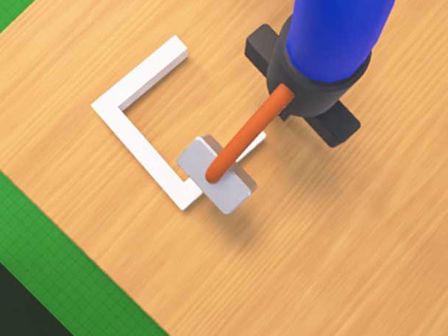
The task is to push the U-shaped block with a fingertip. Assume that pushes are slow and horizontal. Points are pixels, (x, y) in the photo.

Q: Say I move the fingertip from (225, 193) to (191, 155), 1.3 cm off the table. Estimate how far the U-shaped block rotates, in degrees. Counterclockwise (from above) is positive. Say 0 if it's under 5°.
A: 0
